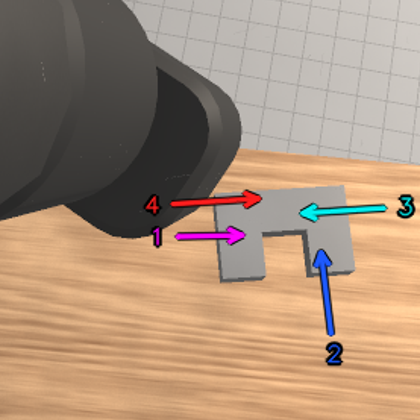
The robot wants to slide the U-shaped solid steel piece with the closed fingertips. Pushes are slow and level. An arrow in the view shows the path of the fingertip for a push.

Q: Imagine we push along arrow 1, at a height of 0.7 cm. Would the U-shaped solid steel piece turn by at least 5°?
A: No.
